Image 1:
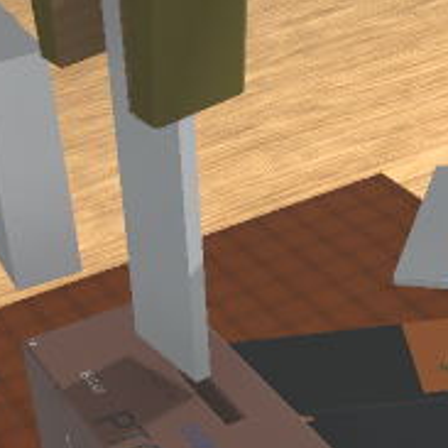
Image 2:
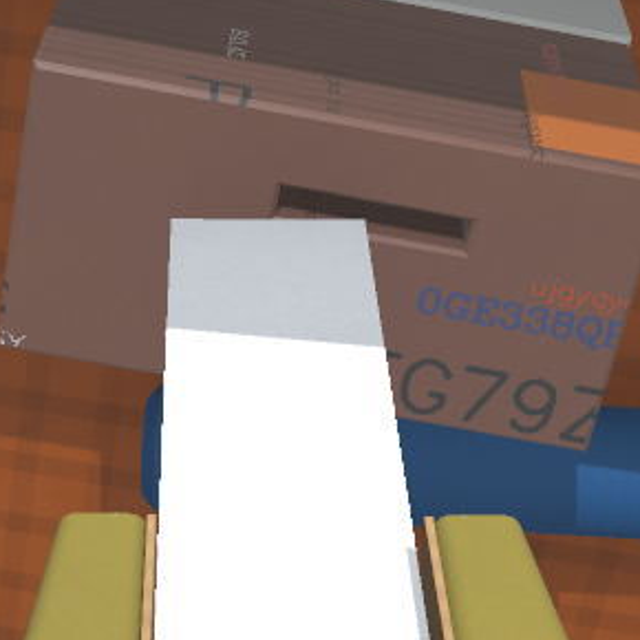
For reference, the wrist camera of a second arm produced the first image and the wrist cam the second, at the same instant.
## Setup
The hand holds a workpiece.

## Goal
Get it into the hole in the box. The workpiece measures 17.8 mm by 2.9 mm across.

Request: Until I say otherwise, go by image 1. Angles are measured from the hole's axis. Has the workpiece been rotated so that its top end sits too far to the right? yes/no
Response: yes
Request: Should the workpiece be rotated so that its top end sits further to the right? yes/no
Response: no
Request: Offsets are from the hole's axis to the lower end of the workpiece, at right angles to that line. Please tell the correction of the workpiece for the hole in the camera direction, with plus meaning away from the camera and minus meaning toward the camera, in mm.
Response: -8.1 mm
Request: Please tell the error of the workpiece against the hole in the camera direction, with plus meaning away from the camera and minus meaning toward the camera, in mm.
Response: +8.1 mm
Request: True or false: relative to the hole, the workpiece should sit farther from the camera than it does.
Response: False
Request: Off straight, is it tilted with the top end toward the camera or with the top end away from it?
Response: Top toward
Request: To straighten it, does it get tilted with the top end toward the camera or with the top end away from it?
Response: Top away
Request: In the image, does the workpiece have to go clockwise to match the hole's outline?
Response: Yes.
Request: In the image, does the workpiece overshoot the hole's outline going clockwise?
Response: No.
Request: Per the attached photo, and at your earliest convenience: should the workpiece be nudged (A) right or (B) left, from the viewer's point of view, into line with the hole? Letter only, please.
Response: A
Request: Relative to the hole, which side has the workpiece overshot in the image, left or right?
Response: Left
